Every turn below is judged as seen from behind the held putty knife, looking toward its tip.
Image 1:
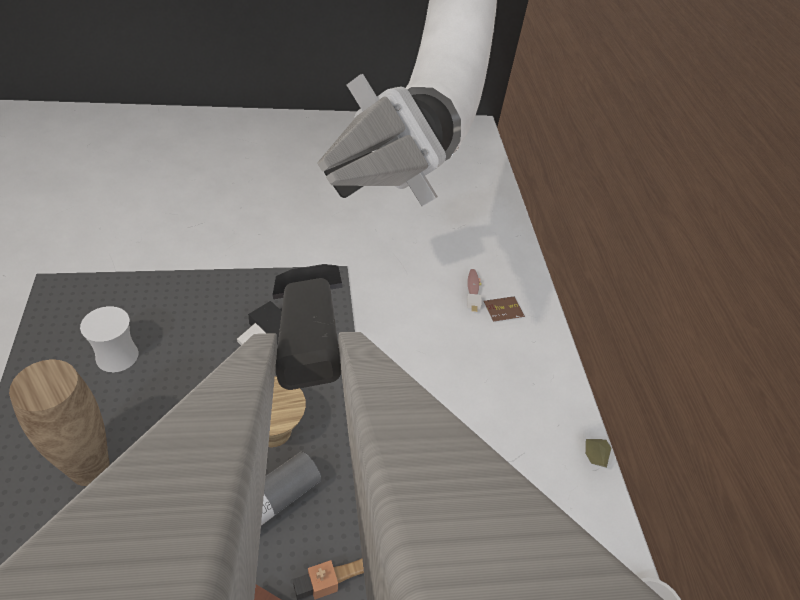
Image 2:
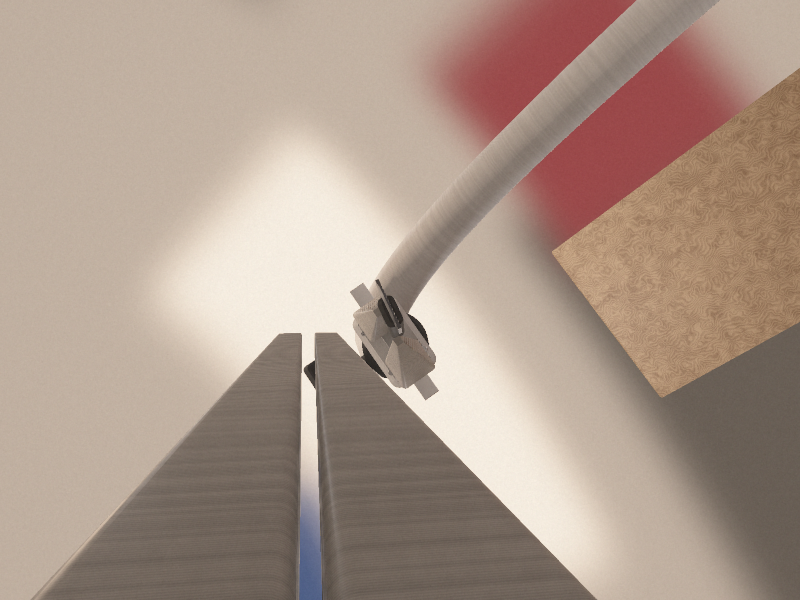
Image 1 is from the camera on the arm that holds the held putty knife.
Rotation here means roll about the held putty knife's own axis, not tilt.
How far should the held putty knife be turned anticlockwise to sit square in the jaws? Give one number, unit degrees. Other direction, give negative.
-10
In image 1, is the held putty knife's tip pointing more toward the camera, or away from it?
away
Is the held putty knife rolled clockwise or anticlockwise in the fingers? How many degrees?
anticlockwise, 10°
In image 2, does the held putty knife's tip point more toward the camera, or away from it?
toward
